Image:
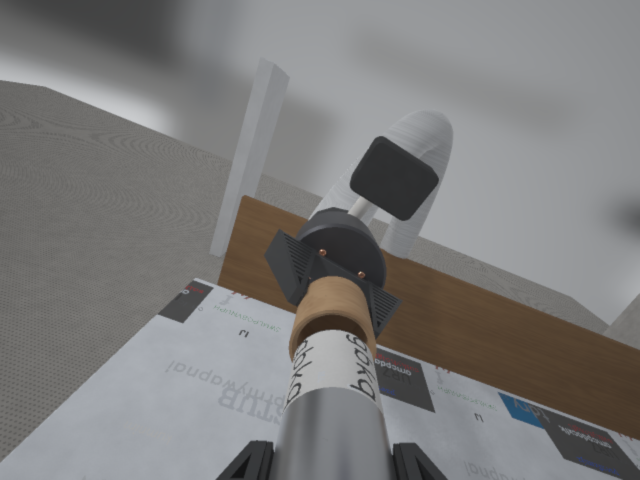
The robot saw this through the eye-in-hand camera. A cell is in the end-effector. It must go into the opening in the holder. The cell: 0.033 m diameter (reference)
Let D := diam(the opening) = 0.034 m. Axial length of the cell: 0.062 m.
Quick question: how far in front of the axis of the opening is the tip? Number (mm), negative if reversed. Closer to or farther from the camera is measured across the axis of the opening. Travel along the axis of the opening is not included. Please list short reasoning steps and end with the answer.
Tip at [333, 365], opening at [332, 349]
Gap along the axis ≈ 15.6 mm
Pushed straight in, it lands at [333, 342]
Its miss has a component of 6.8 px toward the viewer
Scale that way ≈ 1.89 px/mm
Offset = 6.8 / 1.89 = 3.6 mm
Final answer: +3.6

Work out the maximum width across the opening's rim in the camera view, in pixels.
73

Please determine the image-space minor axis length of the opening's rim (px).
63

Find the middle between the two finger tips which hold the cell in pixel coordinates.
[332, 456]

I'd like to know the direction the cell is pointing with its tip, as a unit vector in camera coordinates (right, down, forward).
[0.01, -0.25, 0.97]

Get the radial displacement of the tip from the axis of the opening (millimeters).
3.6
